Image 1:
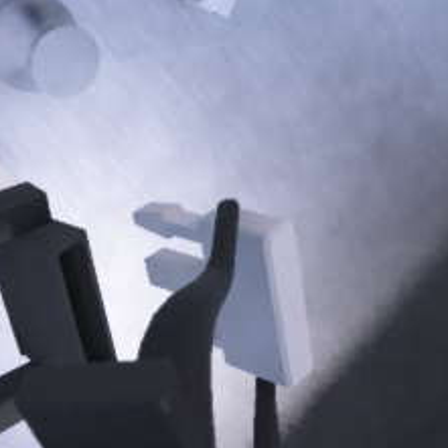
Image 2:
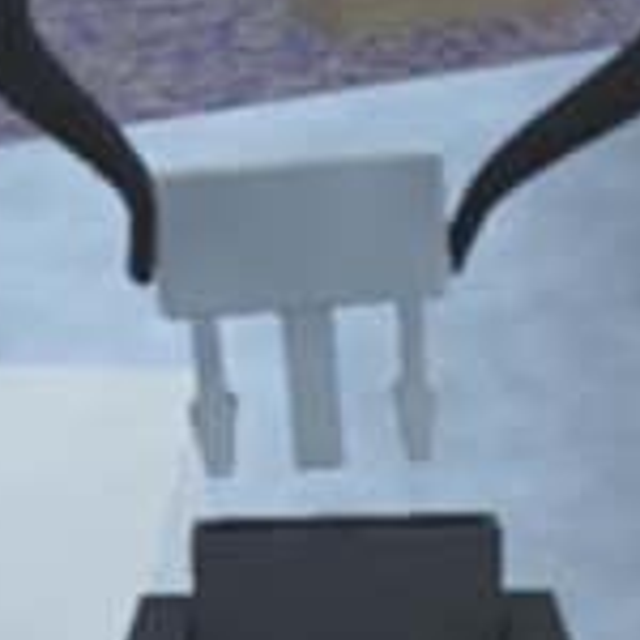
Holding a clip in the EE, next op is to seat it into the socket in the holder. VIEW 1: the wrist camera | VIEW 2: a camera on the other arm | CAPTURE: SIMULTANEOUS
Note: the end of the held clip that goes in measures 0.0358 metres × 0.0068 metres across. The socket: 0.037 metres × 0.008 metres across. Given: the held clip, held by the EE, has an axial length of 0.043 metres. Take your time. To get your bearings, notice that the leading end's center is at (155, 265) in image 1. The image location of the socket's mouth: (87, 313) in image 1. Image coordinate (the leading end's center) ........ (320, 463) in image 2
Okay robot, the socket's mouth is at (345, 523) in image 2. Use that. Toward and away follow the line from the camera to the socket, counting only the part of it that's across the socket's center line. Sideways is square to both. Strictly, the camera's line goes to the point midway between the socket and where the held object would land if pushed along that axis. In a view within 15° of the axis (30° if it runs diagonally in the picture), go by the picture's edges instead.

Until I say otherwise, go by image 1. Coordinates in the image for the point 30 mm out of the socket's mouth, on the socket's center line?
(186, 353)
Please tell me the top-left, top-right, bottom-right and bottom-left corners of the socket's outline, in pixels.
(57, 255), (82, 238), (114, 364), (92, 382)
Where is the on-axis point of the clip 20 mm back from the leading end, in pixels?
(214, 284)
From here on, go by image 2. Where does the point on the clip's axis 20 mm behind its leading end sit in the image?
(307, 324)
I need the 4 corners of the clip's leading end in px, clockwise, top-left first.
(210, 466), (430, 448), (434, 460), (206, 479)
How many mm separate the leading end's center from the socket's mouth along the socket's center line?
4.1 mm
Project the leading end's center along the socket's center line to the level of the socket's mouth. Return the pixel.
(321, 492)
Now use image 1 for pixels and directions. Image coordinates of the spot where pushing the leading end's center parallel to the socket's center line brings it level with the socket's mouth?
(143, 261)
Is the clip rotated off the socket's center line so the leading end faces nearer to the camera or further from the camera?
further
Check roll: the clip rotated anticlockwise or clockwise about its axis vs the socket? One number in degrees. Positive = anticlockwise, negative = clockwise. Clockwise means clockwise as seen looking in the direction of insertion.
-1
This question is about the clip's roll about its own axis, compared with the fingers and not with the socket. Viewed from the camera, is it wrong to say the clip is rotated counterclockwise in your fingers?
Yes
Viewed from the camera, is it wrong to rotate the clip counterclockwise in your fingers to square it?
No
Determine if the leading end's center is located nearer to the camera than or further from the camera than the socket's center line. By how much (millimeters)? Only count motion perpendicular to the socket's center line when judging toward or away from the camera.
12.9 mm further
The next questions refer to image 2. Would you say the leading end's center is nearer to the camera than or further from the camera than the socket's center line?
further
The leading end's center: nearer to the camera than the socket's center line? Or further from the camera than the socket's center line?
further
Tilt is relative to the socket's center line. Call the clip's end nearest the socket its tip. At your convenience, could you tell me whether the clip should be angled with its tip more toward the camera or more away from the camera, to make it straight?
Toward
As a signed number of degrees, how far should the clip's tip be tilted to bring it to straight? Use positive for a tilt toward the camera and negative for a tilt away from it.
+5°
